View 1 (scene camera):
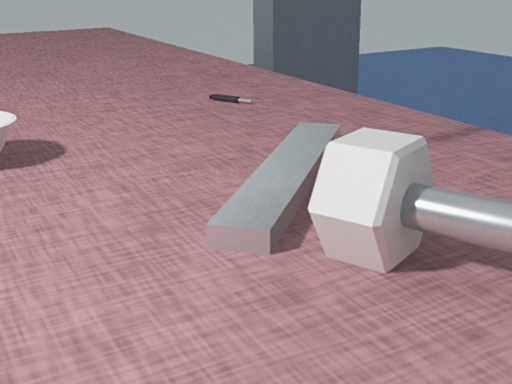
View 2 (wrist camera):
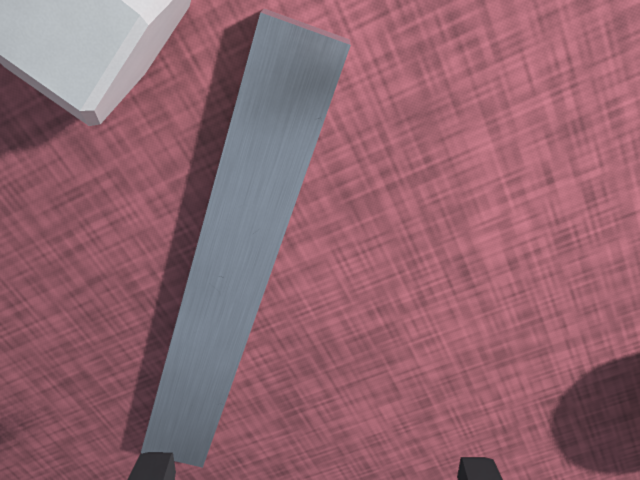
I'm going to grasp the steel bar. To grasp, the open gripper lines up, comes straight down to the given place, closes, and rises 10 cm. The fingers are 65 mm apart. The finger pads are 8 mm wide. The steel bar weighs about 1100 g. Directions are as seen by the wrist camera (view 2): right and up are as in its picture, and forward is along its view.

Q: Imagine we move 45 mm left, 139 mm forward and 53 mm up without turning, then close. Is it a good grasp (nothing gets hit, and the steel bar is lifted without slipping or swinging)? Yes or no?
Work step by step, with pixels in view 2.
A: Open fingertips: (155, 236) and (292, 238)
Their height above the table: 7 mm
Way in: clear.
The fingers overlap it by 8 mm from their tips.
Width at the pads: 39 mm
Once gripped, the pads press on it about 15° from head-on.
Weight: about 1100 g
Center of mass: (227, 280), 25 mm horizontally from the middle of where it's gripped
That's more twist than the pads can resist.
Answer: No

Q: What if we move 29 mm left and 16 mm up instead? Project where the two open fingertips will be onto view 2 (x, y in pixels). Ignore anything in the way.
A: (48, 392) and (332, 396)

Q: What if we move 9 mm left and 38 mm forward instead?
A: (177, 409) and (397, 412)

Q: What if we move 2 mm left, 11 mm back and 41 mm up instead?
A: (148, 285) and (460, 290)

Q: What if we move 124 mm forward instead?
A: (246, 352) and (390, 355)
